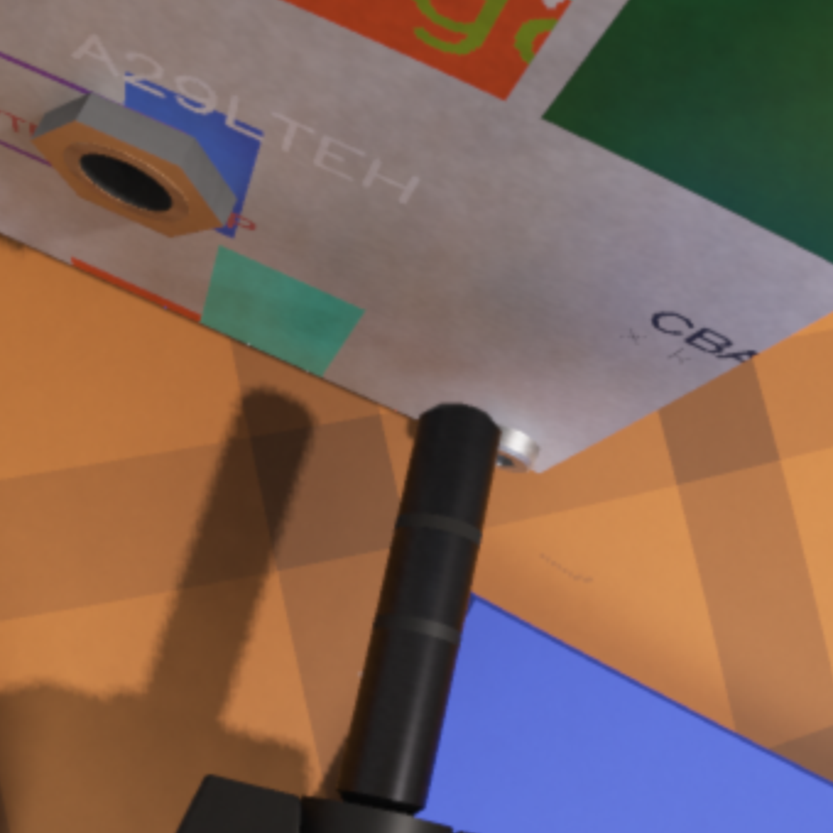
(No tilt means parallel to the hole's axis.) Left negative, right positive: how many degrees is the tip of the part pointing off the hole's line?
-8°

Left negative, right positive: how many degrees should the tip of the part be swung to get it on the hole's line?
8°

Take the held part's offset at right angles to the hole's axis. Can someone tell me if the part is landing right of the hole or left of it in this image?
It's landing right of it.

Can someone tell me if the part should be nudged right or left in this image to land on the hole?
It should be nudged left.

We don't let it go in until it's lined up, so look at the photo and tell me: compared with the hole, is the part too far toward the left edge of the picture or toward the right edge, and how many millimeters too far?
Toward the right edge, 29 mm

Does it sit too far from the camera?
Yes.

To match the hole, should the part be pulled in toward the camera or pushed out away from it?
Pulled in

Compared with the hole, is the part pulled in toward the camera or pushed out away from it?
Pushed out

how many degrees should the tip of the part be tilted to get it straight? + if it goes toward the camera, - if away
+5°
